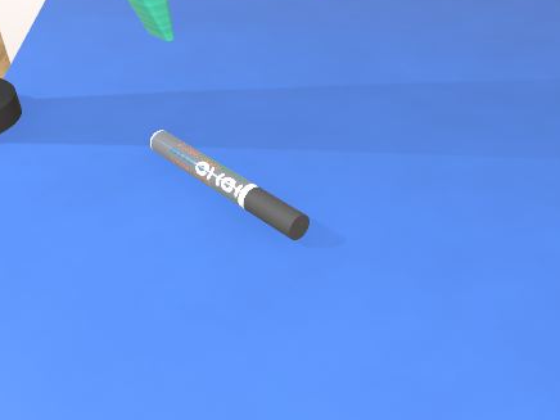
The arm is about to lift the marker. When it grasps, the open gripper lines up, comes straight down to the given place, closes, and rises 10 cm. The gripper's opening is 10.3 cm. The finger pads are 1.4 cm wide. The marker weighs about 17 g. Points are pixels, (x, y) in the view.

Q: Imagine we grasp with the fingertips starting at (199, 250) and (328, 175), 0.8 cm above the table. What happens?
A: It's held firmly, and lifts cleanly.
